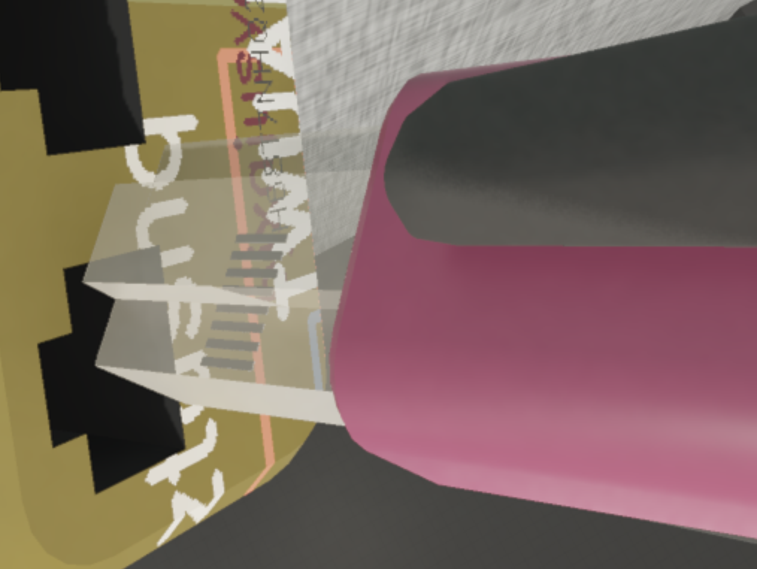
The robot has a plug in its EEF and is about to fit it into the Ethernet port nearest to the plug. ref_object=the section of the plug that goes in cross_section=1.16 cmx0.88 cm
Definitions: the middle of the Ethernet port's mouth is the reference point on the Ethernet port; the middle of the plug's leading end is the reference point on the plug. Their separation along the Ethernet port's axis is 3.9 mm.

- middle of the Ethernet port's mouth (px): [128, 365]
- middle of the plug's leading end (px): [172, 275]
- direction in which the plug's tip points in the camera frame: [-0.80, 0.01, 0.60]
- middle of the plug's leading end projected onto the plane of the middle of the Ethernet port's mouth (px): [119, 274]
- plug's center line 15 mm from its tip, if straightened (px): [431, 278]
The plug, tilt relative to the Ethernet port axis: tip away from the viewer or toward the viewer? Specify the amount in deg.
1° away
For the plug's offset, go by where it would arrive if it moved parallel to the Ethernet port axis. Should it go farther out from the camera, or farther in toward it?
Farther out from the camera, 1.1 mm.
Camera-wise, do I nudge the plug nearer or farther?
farther
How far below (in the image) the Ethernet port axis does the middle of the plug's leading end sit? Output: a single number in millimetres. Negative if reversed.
-4.8
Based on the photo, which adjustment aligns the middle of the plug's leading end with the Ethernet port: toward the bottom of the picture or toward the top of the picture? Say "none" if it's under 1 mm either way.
down
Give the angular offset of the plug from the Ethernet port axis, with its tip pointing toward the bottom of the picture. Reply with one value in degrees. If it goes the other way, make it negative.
-1
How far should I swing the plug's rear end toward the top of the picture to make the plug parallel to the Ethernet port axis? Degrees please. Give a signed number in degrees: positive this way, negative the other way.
1
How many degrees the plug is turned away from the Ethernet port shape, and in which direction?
33° clockwise
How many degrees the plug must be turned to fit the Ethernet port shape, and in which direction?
33° counterclockwise
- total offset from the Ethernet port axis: 4.9 mm
